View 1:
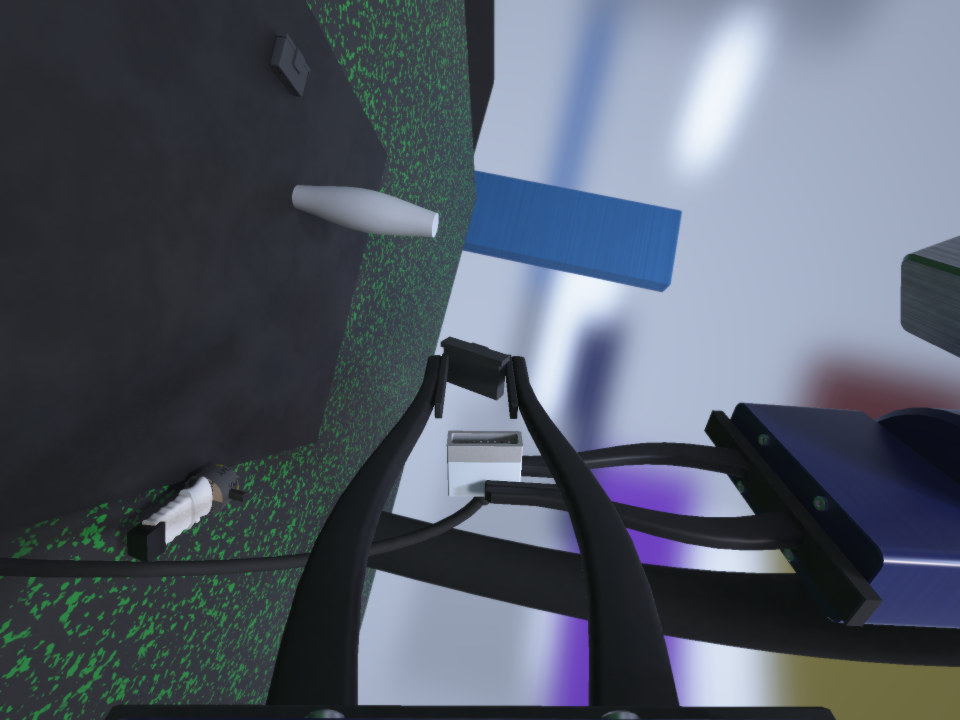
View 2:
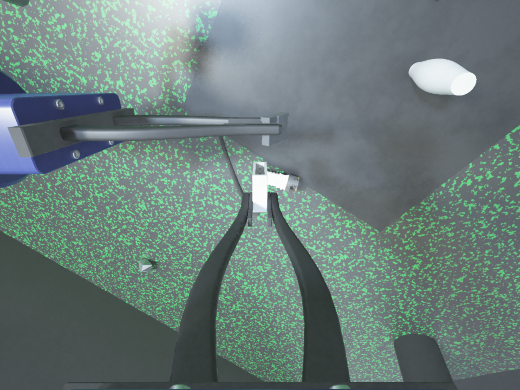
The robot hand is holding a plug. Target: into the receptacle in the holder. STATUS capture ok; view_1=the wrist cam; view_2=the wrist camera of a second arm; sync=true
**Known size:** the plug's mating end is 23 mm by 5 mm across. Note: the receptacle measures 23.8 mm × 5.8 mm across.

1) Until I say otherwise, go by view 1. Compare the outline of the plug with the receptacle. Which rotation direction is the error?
Clockwise

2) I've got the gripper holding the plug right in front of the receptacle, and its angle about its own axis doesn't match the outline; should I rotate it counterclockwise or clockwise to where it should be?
Rotate it 32° counterclockwise.

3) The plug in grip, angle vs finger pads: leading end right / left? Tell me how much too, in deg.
left, 2 degrees

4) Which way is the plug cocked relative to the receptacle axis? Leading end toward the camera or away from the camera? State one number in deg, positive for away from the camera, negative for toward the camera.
0

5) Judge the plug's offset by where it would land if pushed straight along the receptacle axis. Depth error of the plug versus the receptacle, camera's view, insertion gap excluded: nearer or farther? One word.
farther

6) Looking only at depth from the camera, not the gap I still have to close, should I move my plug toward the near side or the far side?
Toward the near side.

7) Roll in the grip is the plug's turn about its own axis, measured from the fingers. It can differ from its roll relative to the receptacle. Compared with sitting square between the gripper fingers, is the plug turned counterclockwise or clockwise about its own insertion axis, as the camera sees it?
Clockwise

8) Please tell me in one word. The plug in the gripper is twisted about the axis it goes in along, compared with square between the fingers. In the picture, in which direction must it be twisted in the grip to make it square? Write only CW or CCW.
CCW

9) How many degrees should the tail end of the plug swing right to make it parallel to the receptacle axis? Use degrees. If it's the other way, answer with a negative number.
-2

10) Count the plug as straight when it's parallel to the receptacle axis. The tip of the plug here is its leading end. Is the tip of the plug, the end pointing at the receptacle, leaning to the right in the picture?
No

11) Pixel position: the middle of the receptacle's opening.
(484, 438)

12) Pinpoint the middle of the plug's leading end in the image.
(472, 387)

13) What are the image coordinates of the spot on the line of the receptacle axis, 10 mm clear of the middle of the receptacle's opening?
(485, 415)

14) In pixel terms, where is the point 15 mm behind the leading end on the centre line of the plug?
(474, 350)

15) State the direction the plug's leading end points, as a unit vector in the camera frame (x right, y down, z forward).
[-0.05, 0.88, 0.47]

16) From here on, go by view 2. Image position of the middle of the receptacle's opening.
(260, 168)

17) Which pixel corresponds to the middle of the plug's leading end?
(274, 141)

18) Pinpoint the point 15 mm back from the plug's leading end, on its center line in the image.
(275, 116)

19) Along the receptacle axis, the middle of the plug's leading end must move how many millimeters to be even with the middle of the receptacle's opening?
15 mm

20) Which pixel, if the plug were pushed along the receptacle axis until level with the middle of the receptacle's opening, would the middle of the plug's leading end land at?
(274, 165)

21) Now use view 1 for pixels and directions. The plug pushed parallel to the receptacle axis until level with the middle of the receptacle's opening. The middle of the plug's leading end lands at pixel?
(472, 422)

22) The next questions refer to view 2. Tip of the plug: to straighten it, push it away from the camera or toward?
Toward
